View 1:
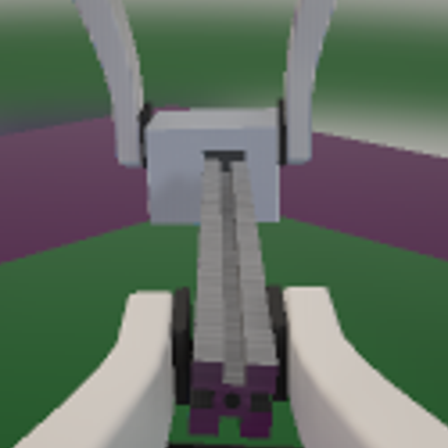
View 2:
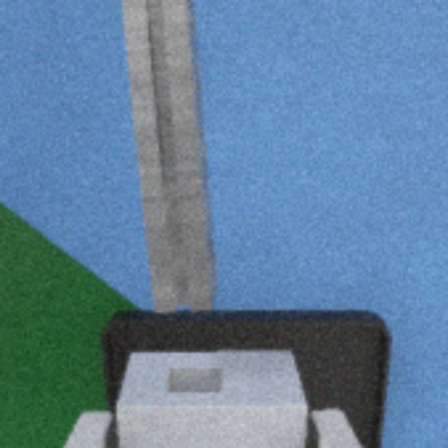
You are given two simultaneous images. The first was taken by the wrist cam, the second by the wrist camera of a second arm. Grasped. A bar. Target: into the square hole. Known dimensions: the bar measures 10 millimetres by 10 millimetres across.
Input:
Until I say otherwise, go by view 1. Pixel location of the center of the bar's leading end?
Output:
[224, 181]
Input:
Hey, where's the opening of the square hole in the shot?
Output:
[225, 170]
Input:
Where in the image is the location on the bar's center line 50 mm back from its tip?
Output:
[226, 246]
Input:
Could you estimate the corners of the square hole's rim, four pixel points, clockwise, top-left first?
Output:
[203, 150], [245, 150], [246, 190], [205, 191]
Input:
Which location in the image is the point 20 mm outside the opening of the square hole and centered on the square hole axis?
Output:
[219, 192]
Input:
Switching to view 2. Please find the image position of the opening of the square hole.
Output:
[194, 379]
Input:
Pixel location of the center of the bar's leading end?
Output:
[187, 301]
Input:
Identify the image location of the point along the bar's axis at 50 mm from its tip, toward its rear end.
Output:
[160, 11]
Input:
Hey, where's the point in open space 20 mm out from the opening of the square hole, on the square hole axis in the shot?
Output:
[192, 276]
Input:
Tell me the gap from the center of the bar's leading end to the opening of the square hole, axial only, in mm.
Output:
15.9 mm
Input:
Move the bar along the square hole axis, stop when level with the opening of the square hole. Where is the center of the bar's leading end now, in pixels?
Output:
[189, 383]
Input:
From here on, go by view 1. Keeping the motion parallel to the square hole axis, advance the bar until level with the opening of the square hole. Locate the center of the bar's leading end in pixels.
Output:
[228, 164]
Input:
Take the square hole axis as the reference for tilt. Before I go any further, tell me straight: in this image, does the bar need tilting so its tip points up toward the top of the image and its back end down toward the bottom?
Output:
Yes
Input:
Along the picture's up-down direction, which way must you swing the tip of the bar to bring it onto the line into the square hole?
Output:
Upward
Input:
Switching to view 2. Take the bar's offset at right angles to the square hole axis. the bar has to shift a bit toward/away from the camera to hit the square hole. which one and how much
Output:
away, 1.5 mm
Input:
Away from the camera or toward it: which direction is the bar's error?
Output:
Toward the camera.
